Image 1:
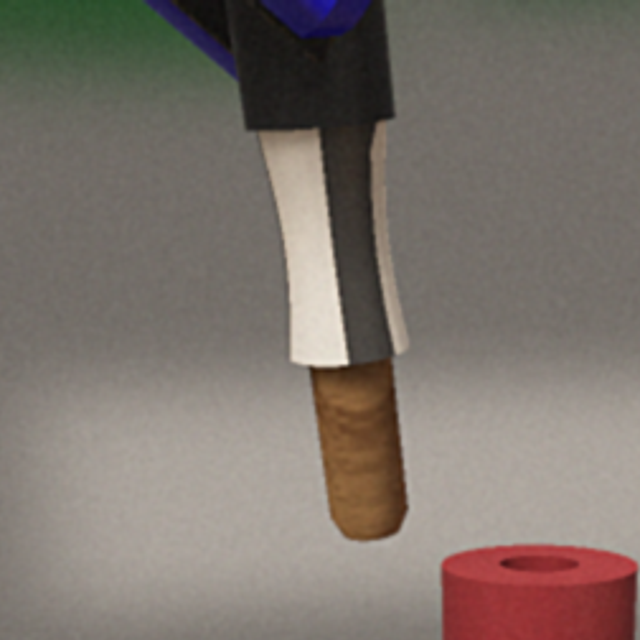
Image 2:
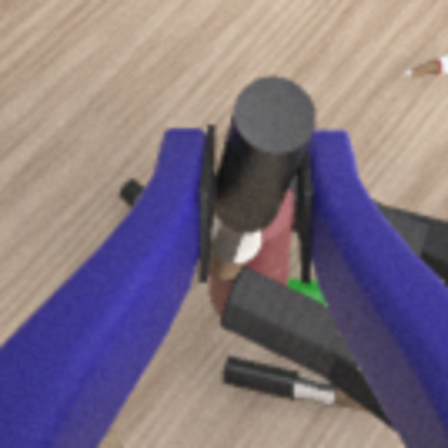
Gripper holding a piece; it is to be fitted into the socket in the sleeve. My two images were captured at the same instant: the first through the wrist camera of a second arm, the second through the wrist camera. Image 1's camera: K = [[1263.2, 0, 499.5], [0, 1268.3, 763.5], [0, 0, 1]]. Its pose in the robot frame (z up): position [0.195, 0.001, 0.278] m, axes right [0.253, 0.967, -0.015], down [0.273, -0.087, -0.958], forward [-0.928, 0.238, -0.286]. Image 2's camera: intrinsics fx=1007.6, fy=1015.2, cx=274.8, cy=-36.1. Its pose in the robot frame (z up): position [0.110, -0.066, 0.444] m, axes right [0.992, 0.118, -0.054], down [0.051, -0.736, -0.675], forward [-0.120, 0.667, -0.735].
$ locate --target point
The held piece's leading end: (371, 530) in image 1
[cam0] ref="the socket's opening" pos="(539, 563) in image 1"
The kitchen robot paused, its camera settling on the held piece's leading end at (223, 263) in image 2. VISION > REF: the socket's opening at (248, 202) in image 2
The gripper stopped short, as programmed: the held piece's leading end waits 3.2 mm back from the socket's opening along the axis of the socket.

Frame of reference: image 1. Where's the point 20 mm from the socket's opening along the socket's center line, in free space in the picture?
(543, 332)
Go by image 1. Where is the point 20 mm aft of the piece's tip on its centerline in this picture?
(342, 297)
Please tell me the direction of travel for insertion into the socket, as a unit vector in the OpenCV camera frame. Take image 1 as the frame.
[0.00, 0.94, 0.35]
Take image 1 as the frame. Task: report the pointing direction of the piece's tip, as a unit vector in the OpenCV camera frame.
[0.07, 0.86, 0.51]
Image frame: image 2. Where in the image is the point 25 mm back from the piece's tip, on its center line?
(240, 216)
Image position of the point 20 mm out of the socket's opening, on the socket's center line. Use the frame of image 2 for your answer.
(248, 149)
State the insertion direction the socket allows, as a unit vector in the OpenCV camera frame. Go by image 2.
[-0.02, 0.67, 0.74]
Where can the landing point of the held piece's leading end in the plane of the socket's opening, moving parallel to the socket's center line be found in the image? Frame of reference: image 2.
(223, 270)
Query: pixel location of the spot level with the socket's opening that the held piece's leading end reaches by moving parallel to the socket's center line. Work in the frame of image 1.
(372, 565)
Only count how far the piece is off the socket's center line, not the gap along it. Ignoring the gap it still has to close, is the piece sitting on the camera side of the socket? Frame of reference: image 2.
Yes
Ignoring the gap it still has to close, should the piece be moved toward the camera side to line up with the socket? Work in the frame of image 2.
No
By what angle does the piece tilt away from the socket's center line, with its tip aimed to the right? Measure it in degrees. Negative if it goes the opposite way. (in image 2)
-7
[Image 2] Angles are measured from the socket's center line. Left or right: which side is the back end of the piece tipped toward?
Right
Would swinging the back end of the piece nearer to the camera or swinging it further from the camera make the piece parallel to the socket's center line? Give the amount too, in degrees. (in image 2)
further, 8°
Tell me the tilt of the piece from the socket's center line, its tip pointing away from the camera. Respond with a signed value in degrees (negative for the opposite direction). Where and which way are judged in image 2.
+8
